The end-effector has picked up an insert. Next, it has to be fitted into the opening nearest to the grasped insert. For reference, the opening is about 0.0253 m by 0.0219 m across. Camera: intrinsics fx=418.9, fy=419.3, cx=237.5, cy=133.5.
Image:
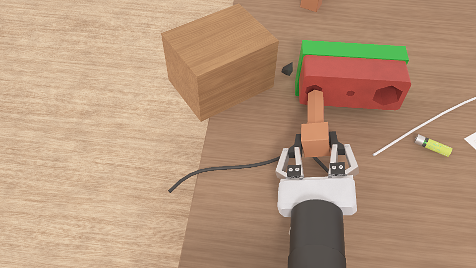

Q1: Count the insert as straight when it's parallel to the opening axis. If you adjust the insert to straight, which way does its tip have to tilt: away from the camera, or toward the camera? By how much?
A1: Toward the camera, 5 degrees
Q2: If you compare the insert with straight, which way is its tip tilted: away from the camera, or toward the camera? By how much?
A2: Away from the camera, 5 degrees
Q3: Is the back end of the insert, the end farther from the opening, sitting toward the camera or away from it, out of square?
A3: Toward the camera
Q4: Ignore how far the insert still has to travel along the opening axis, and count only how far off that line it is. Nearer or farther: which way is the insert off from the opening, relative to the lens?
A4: Farther
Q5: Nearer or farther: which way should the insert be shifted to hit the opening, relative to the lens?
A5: Nearer
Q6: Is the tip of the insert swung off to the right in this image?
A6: Yes.
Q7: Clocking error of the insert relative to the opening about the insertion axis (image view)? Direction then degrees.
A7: CCW 15 deg
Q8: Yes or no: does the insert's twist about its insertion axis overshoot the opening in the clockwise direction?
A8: No
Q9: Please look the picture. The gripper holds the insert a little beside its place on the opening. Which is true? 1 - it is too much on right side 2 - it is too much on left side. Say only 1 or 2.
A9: 1
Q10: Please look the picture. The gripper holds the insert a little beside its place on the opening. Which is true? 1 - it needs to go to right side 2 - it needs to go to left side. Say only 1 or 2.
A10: 2
